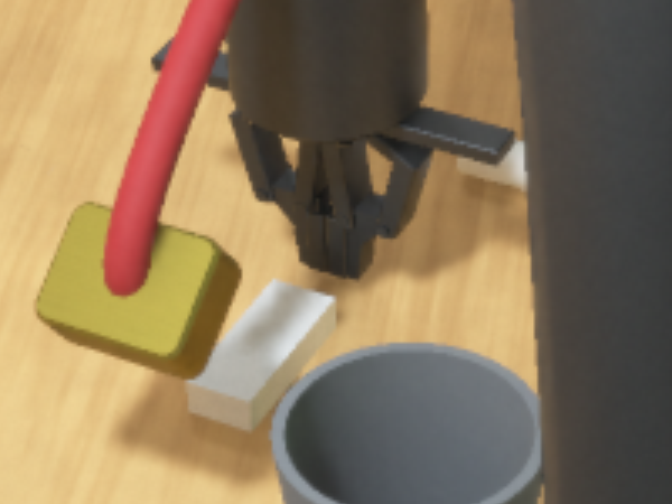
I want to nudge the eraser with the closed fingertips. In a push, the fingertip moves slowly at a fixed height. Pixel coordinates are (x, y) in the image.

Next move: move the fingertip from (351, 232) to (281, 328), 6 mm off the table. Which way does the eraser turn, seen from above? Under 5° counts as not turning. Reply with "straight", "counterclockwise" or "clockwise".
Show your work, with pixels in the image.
In the image, it goes mostly down.
The center of mass is at (262, 354).
The push's line passes through the center of mass.
Pushing down, through the center of mass, slides it with almost no turn.
Answer: straight
